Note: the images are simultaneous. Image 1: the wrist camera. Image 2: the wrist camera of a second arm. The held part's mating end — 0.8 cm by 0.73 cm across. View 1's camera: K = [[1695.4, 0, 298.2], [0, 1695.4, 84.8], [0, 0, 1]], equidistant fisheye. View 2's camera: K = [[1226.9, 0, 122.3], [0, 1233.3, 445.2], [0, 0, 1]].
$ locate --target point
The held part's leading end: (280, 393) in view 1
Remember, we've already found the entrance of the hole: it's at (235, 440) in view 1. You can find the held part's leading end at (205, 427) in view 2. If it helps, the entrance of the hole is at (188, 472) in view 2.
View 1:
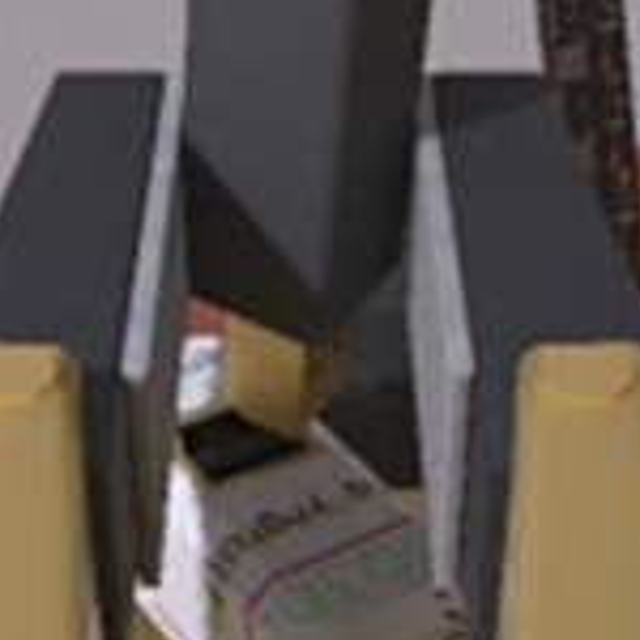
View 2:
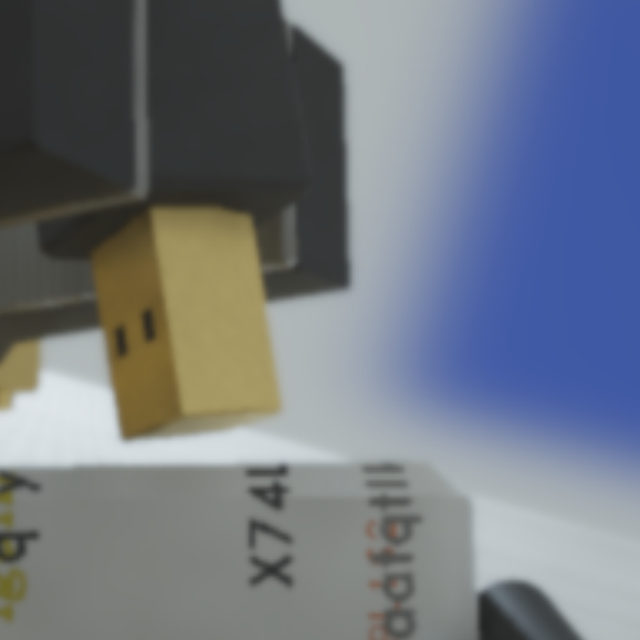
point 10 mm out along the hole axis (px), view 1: (232, 335)
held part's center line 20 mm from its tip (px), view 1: (296, 191)
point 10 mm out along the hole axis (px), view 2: (186, 311)
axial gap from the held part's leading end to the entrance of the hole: 2.2 mm
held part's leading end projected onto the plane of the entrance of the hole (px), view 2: (205, 465)
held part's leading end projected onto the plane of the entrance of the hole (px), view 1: (280, 415)
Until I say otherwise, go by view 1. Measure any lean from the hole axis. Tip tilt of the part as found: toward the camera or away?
As found, the tip is tilted 7° away from the camera.
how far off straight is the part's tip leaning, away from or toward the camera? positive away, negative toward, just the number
+7°
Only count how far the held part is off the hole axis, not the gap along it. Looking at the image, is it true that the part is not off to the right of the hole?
No
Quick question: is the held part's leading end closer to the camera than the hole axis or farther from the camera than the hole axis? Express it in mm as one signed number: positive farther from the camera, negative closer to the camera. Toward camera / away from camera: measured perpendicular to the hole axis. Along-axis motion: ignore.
+3.1
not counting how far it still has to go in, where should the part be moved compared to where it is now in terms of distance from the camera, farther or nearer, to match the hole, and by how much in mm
nearer, 3.1 mm
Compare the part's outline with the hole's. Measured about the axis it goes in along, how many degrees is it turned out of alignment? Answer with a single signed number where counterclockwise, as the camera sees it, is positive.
+28 degrees
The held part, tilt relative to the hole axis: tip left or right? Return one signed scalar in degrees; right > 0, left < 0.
-4
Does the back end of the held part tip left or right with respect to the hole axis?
right
